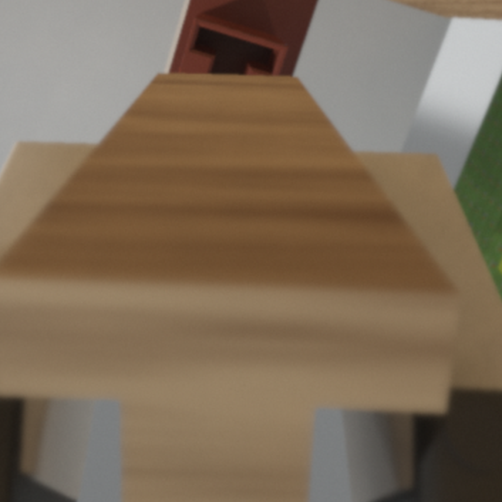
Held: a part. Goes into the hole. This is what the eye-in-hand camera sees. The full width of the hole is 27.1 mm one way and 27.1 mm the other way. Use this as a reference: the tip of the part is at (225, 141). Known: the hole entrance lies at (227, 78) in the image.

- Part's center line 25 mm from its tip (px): (224, 187)
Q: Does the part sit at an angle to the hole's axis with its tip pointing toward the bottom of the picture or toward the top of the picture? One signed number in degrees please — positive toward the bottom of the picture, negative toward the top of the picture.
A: -1
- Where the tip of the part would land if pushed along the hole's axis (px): (225, 85)
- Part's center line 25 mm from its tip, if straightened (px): (225, 185)
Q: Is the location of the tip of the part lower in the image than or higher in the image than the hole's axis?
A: Lower
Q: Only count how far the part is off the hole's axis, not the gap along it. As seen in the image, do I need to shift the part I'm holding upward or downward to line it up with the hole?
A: upward
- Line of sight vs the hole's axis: 9°
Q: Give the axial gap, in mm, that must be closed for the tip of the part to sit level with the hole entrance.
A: Can't tell exactly from nearly end-on: about 57 to 75 mm. A look from the side would help.
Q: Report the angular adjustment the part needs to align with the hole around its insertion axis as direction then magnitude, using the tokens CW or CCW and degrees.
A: CW 16
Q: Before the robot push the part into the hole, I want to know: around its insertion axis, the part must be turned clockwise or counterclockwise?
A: Clockwise
